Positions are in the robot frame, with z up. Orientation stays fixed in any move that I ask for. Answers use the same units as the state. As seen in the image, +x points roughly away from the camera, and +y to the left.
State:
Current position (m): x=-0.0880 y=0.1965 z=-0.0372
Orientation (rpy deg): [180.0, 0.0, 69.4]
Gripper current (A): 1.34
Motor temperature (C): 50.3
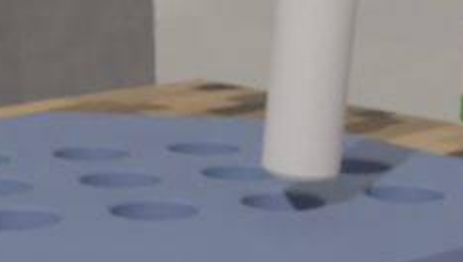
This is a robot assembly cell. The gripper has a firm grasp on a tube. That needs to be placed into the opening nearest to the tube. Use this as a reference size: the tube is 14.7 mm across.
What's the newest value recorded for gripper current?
1.34 A
